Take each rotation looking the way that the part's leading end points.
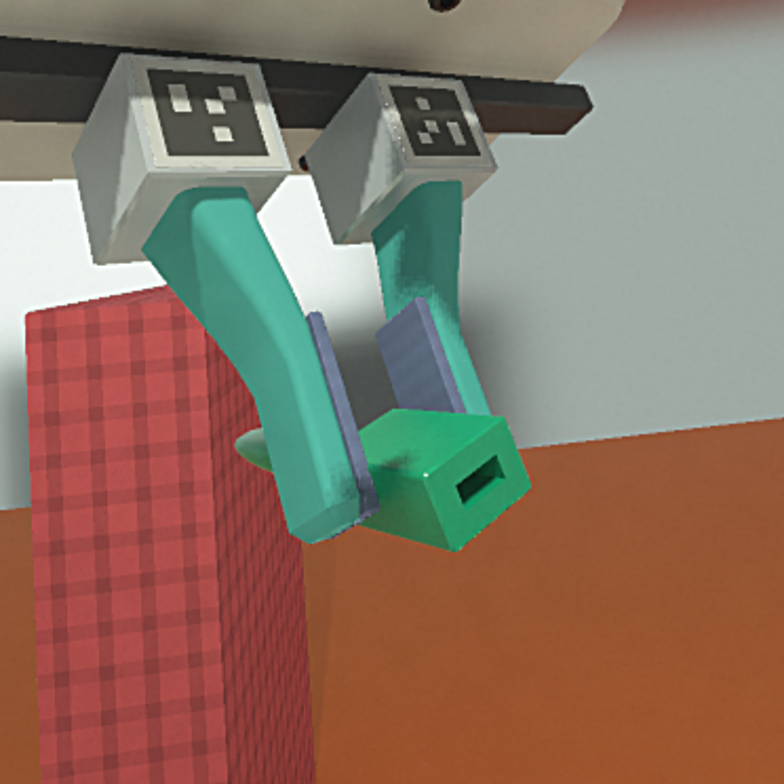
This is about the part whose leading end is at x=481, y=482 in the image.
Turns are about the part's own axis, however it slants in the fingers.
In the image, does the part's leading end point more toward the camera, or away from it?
toward

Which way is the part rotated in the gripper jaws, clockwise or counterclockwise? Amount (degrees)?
18° clockwise

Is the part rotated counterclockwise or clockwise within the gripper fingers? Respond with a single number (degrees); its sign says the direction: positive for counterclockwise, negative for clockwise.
-18
